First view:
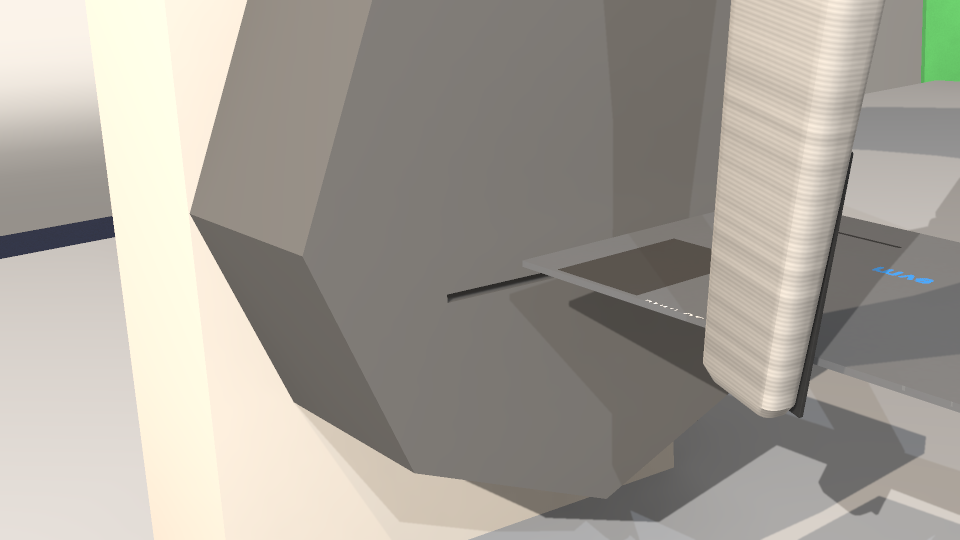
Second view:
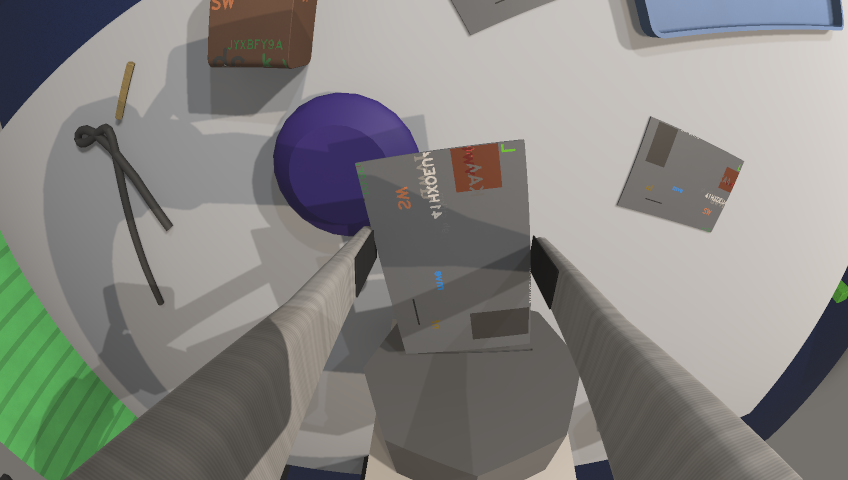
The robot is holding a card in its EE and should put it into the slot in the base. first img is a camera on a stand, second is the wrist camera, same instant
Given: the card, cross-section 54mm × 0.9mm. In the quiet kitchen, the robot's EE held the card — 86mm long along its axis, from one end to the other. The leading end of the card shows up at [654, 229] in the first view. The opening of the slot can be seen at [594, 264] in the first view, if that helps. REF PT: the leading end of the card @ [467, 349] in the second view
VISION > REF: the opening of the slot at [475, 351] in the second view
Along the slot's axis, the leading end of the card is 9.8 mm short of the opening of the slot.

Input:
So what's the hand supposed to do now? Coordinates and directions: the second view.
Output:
Tilt the card's rear end 7° to the right and 4° nearer to the camera, pivoting on its tip. Move the card 3.5 mm to the right and 6.8 mm further from the camera. Then push it straight in.
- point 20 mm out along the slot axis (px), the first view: [681, 288]
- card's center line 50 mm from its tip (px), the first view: [957, 312]
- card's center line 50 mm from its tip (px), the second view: [453, 250]
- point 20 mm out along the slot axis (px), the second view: [477, 322]
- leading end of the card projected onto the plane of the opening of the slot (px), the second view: [466, 363]
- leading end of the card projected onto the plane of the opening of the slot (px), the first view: [612, 219]

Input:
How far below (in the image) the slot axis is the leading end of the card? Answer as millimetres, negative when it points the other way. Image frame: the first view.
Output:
-7.5

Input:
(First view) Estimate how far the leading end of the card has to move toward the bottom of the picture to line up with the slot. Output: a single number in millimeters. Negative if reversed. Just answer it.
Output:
+7.5
